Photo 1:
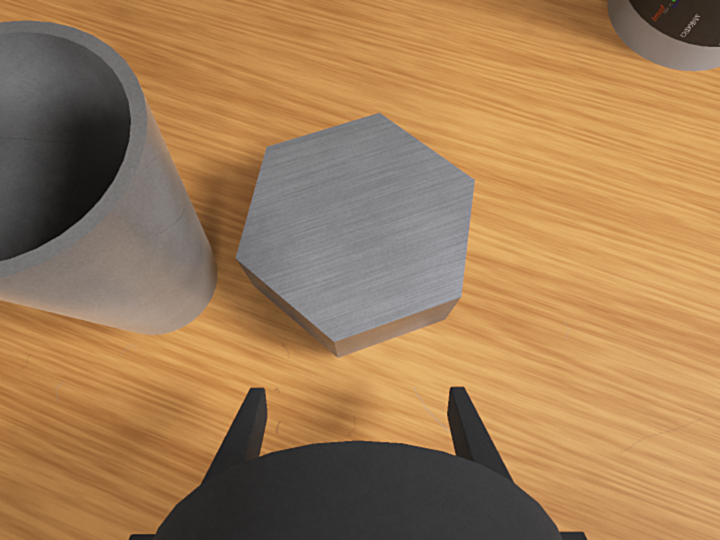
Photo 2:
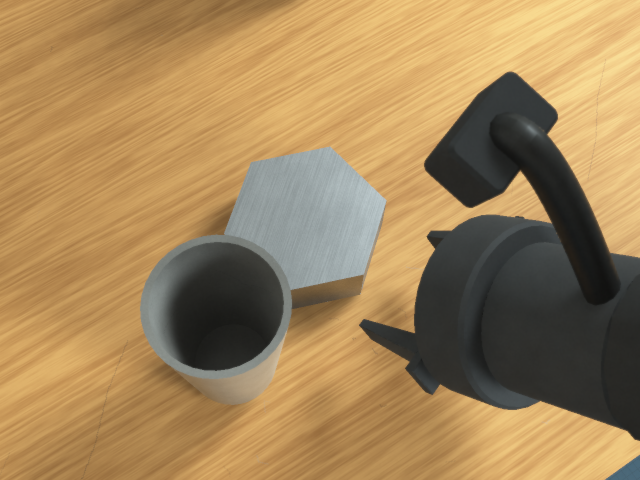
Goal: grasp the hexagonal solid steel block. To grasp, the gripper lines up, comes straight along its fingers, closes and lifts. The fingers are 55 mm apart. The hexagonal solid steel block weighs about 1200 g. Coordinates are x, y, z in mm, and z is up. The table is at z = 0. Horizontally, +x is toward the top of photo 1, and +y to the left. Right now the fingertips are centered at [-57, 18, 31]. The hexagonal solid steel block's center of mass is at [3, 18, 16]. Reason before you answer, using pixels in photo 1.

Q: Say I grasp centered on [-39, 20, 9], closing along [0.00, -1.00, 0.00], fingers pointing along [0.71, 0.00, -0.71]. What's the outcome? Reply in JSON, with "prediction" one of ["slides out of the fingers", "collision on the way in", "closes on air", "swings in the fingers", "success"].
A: Open fingertips: [276, 352] and [430, 352]
Their height above the table: 9 mm
Way in: clear.
The fingers overlap it by 6 mm from their tips.
They meet a corner or a slope.
That's too steep for friction to hold.
Answer: {"prediction": "slides out of the fingers"}
